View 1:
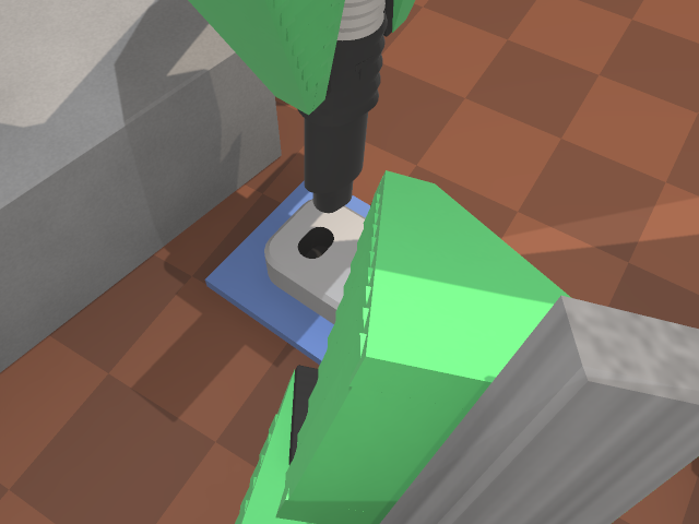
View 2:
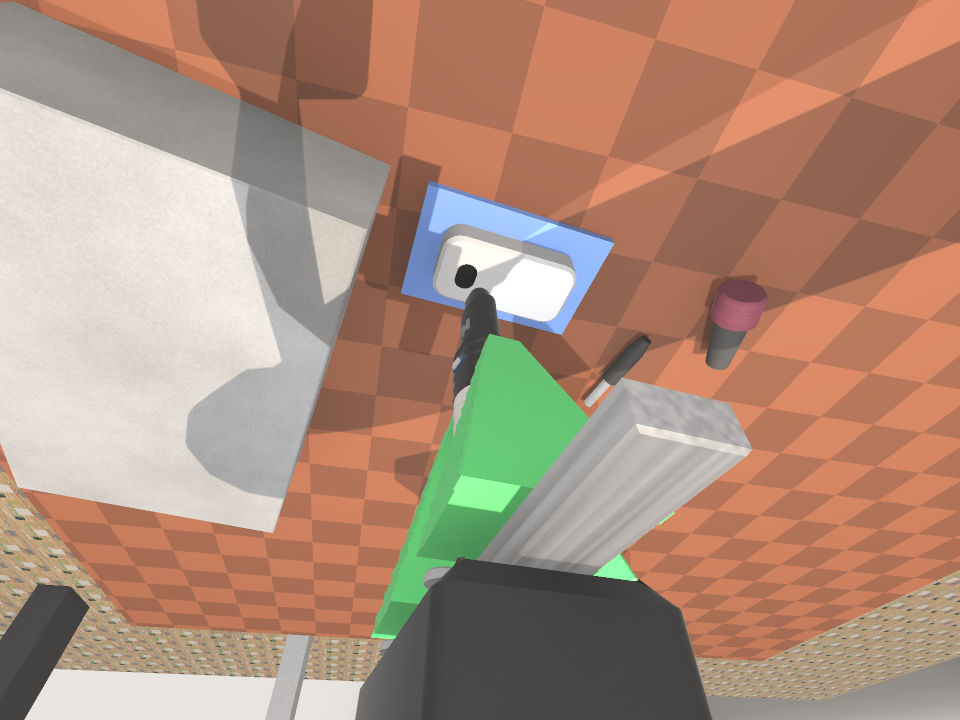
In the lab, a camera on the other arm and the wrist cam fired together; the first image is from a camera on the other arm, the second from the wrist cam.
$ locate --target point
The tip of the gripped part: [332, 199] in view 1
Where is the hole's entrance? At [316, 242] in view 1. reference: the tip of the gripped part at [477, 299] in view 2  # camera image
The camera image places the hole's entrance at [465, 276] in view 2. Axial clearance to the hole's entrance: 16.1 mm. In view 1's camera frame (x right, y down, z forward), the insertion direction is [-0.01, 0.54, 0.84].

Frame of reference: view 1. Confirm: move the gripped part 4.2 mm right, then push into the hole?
Not yet. That move goes the wrong way. Tilt the gripped part's rear end 2.8° left and 3.2° toward the camera, pivoting on its tip. Roll it 11.9° counterclockwise, as seen from its rear end. Move the gripped part 4.2 mm left. Then guide it straight in.

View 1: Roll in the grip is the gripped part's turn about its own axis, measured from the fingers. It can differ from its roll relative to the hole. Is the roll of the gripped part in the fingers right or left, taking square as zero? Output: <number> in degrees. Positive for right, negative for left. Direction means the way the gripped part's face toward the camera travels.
-11.9
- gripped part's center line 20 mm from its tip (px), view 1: [335, 133]
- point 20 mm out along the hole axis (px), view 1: [312, 190]
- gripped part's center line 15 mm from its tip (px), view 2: [478, 326]
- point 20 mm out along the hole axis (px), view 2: [465, 311]
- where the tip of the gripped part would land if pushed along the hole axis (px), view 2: [476, 271]
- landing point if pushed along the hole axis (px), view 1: [333, 240]
